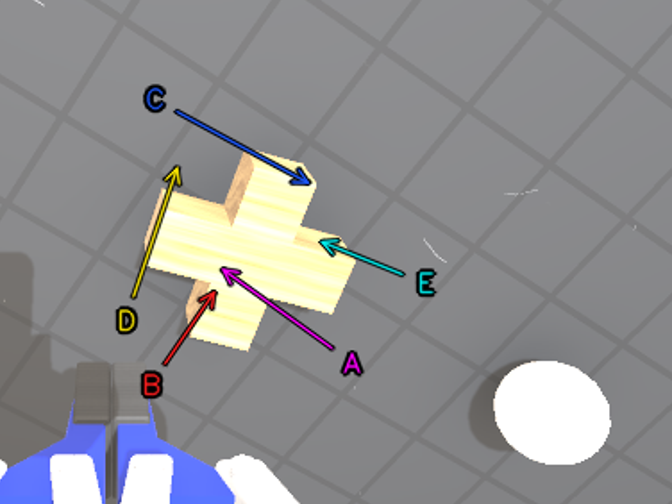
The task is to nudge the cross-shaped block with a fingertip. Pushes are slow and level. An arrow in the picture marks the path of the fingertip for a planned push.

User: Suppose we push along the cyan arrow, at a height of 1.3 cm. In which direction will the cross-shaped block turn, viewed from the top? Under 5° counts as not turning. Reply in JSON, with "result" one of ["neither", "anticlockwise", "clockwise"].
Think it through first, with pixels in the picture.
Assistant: The push goes from (402, 274) to (322, 242).
In the picture, it goes mostly left.
The center of mass is at (246, 250).
The push's line passes above the center of mass.
Pushing left, above the center of mass, turns it counterclockwise.
Answer: {"result": "anticlockwise"}
